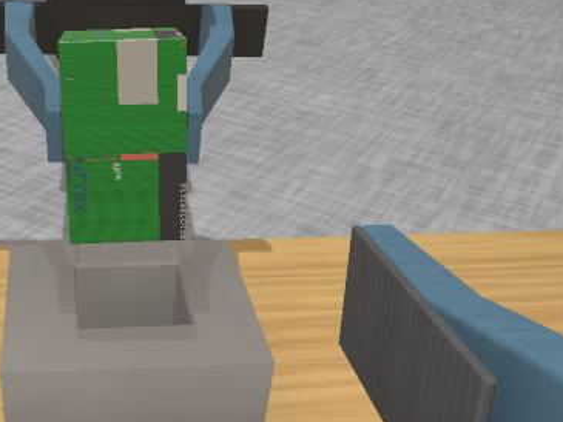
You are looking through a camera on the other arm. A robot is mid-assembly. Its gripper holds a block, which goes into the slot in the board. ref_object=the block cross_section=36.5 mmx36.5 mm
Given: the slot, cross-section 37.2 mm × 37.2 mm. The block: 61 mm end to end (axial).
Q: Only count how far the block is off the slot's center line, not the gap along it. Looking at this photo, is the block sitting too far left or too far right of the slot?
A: It's sitting too far left.
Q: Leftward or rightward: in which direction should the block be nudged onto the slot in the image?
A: Rightward
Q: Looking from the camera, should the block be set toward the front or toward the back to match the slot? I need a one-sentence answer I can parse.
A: It should be set toward the front.
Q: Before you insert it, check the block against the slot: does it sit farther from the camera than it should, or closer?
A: Farther
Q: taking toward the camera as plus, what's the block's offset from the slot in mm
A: -4.3 mm
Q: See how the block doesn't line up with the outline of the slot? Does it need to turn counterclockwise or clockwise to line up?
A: counterclockwise
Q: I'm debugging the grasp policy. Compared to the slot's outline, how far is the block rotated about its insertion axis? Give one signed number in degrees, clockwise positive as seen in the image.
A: 3°
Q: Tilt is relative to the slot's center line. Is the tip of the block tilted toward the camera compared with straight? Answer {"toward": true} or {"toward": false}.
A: {"toward": true}
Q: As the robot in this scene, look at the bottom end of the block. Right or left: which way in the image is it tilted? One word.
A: right
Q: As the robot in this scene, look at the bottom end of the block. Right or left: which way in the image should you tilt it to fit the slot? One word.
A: left
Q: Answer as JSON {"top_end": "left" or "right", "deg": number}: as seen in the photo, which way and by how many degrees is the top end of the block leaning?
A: {"top_end": "left", "deg": 3}
